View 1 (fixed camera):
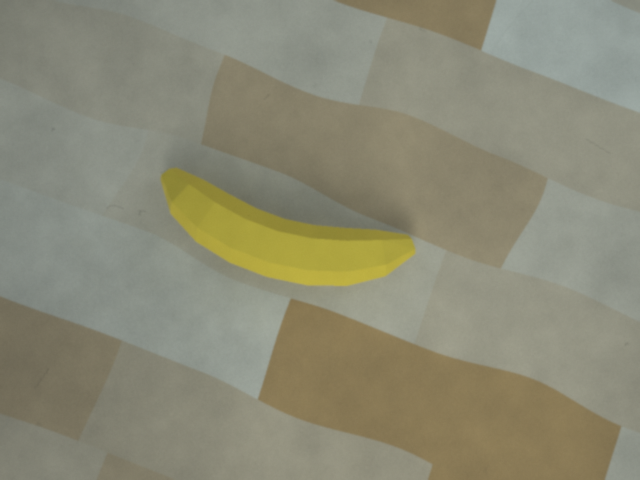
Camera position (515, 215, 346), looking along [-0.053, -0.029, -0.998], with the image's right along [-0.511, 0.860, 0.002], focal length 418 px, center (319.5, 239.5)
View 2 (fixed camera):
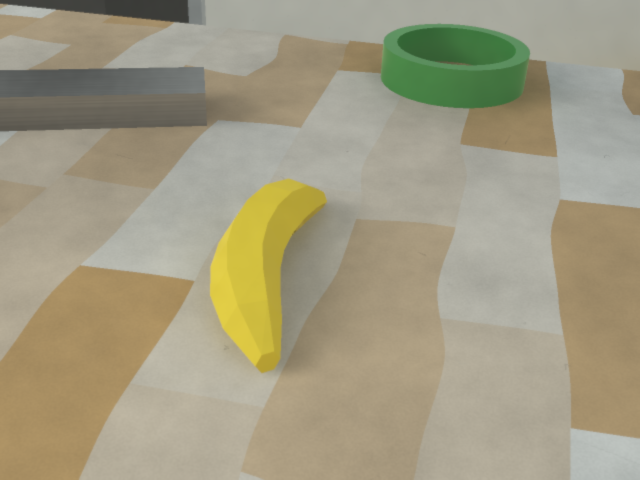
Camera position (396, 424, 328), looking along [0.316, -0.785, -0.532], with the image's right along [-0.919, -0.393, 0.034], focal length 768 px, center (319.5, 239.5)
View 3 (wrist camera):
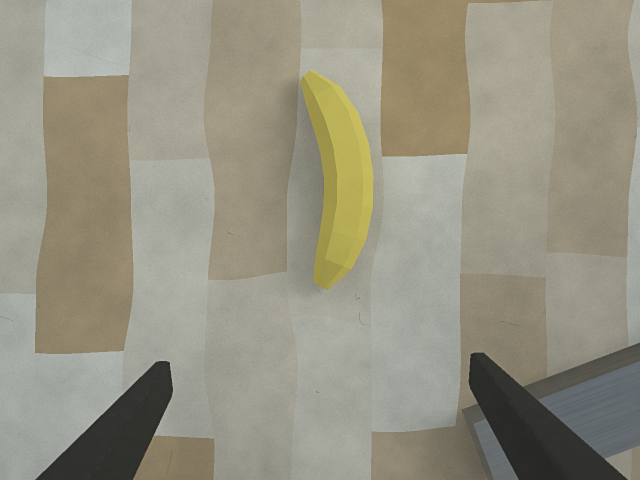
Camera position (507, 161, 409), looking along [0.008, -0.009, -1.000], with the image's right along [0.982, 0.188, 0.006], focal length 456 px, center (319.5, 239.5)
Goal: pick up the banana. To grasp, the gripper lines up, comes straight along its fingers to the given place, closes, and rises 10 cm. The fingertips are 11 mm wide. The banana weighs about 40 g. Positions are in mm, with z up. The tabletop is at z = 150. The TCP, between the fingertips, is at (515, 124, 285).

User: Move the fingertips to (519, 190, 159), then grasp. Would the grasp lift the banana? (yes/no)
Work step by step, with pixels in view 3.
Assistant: Open fingertips: (274, 187) and (422, 184)
Their height above the table: 9 mm
Way in: clear.
The fingers overlap it by 16 mm from their tips.
Width at the pads: 26 mm
Once gripped, the pads press on it head-on.
Weight: about 40 g
Center of mass: (340, 177)
The pads can hold that.
Answer: yes

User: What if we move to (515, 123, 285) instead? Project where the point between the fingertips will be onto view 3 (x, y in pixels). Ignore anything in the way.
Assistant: (318, 377)

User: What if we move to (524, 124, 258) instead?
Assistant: (346, 352)

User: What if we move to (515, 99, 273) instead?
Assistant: (304, 443)

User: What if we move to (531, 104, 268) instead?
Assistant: (359, 428)

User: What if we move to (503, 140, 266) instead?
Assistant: (293, 297)

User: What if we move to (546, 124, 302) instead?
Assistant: (451, 419)
